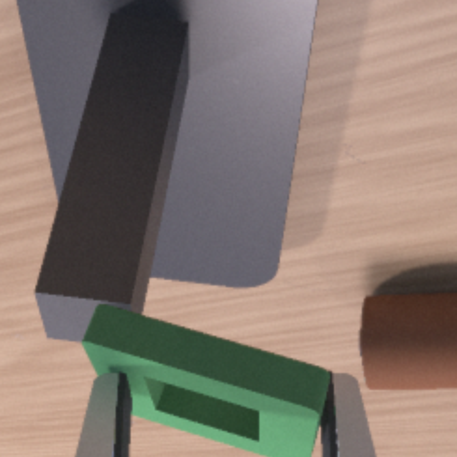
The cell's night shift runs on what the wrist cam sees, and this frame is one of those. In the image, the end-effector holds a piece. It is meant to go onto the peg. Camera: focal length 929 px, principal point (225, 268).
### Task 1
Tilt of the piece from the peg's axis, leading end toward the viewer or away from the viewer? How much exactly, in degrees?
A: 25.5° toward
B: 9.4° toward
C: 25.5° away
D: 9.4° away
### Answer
B

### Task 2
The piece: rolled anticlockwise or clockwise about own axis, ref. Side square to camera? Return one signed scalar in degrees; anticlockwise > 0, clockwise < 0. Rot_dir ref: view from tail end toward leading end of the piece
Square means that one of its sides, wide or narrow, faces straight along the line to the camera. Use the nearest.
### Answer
+8.2

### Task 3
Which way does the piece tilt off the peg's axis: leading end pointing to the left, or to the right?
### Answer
Right

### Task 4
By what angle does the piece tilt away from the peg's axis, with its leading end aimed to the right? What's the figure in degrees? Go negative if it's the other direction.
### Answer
+9.6

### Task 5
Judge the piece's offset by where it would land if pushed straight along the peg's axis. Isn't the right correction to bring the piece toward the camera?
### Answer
No

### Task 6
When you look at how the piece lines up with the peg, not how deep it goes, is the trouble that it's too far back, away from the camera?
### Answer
No
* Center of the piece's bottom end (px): (216, 373)
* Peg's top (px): (87, 322)
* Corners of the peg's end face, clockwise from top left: (34, 292), (130, 304), (135, 349), (47, 338)
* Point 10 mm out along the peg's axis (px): (70, 394)
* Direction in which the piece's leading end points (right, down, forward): [0.31, -0.87, 0.39]
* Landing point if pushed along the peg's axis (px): (222, 329)
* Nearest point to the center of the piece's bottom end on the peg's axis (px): (77, 364)
